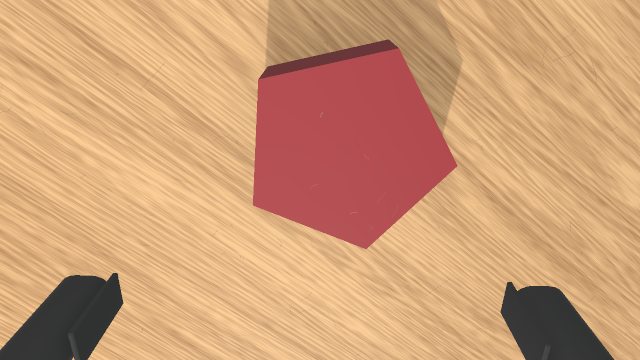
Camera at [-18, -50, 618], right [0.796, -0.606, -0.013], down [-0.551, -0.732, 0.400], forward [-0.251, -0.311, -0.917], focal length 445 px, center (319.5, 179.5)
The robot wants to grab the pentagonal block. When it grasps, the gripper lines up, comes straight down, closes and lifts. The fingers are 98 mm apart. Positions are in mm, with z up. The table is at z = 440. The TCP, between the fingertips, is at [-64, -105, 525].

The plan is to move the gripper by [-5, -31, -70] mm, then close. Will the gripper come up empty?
Yes

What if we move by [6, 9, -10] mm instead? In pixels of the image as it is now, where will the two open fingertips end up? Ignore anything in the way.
[126, 230] and [494, 238]

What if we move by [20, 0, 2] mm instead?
[173, 253] and [582, 262]

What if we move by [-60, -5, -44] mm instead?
[71, 301] and [326, 307]

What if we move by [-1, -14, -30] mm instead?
[189, 260] and [488, 267]

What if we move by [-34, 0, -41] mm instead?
[104, 263] and [375, 270]

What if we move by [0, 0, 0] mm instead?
[119, 288] and [501, 297]
